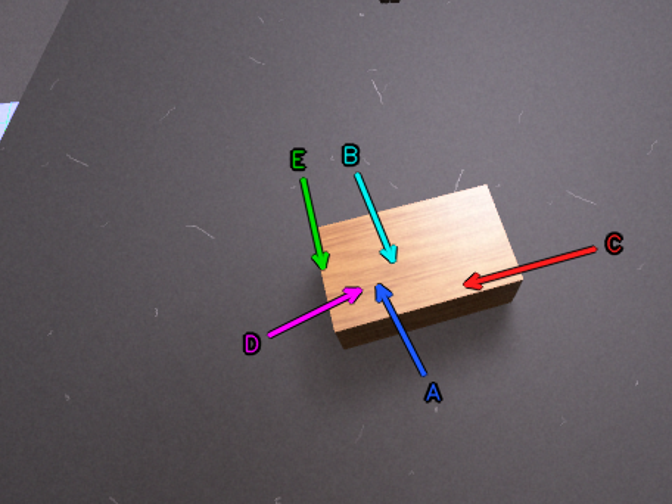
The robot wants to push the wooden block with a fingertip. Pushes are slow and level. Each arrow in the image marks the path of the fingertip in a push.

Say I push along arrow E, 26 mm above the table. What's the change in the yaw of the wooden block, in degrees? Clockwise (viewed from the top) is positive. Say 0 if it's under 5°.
-18
